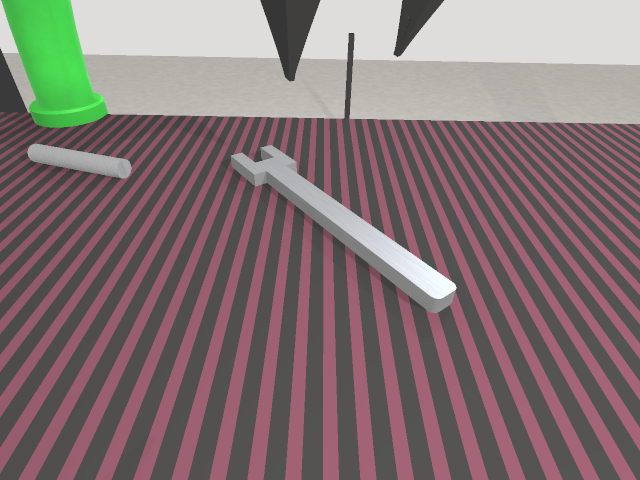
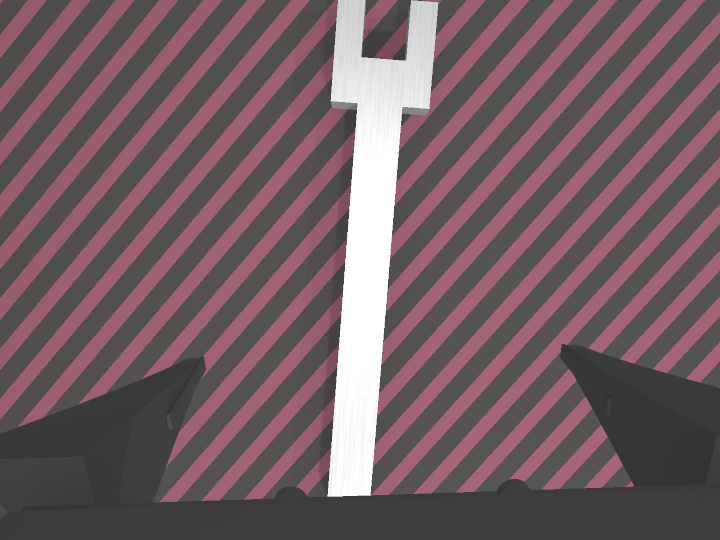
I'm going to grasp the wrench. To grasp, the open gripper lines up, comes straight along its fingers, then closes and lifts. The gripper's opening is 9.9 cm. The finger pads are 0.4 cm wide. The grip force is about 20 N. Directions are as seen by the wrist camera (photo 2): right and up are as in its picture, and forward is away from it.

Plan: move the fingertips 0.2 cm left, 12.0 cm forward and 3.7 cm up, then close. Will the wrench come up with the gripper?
Yes.

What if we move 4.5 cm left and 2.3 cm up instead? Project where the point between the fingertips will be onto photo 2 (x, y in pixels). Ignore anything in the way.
[221, 273]

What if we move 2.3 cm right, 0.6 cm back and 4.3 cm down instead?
[469, 523]

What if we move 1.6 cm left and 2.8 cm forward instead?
[330, 342]

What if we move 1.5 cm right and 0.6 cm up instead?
[435, 335]
